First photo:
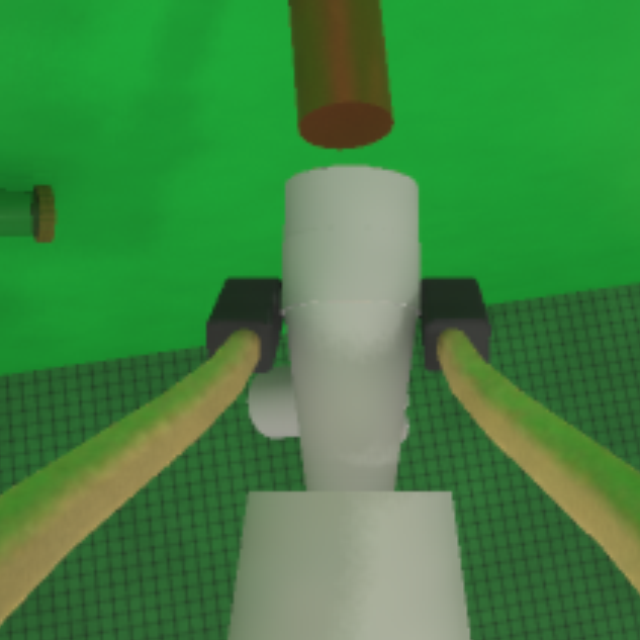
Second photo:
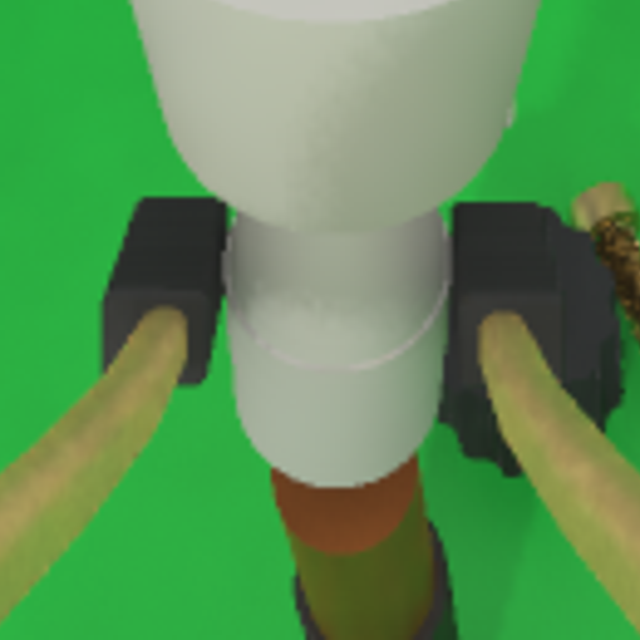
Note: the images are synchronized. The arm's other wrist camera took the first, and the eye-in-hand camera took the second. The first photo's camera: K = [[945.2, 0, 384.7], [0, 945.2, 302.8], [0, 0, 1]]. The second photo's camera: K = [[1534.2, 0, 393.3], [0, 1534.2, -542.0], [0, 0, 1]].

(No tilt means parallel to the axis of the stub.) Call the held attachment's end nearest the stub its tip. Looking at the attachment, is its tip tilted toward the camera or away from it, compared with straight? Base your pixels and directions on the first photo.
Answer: toward
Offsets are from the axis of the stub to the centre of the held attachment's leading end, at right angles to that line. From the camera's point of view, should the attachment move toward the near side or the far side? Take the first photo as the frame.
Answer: Toward the near side.
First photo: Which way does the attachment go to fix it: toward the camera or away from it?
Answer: Toward the camera, 6 mm.
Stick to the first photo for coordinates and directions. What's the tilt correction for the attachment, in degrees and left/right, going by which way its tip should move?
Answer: 5° left
